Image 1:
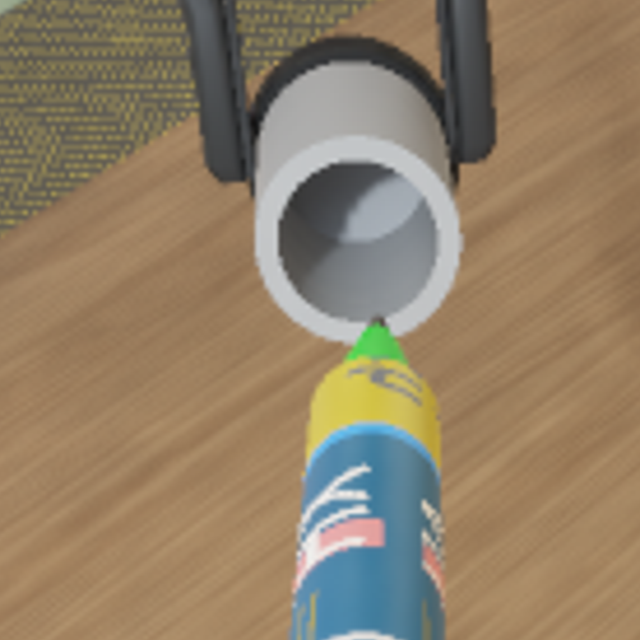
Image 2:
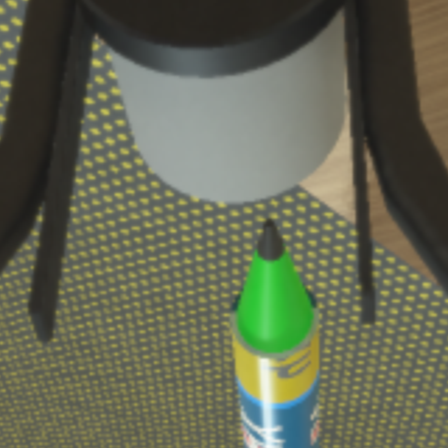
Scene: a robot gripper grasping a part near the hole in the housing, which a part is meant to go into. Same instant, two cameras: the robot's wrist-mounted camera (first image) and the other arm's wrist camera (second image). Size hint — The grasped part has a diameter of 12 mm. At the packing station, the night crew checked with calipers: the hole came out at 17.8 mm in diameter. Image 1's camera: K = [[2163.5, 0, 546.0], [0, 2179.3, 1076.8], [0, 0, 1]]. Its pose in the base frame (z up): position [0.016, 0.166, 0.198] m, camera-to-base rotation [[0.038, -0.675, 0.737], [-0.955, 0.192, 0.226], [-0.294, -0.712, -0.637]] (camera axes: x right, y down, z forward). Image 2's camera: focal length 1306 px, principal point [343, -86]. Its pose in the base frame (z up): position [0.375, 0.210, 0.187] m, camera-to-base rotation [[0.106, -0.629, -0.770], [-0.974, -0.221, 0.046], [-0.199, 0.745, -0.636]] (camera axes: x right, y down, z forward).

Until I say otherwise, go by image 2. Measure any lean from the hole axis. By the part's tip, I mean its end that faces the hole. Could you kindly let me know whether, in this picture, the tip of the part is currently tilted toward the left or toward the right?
The tip is tilted toward the right.
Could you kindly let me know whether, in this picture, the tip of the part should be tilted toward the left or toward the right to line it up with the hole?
The tip should be tilted toward the left.
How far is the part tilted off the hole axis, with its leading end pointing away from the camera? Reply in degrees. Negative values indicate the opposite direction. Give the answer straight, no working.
2
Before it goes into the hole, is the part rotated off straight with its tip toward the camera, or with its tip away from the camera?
It's rotated with its tip away from the camera.
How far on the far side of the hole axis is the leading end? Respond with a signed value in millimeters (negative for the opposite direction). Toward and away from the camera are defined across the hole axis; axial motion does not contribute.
-2
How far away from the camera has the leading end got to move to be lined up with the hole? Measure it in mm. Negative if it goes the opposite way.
2
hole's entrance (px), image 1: [358, 243]
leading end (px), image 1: [377, 319]
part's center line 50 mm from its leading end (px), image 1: [371, 538]
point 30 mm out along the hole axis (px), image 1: [365, 356]
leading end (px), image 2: [269, 222]
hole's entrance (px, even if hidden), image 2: [238, 104]
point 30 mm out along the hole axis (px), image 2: [259, 231]
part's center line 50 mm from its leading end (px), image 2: [278, 388]
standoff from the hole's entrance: 25 mm
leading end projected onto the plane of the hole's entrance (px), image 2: [253, 115]
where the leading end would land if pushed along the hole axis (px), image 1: [370, 228]
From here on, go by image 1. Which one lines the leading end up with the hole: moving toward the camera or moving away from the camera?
away
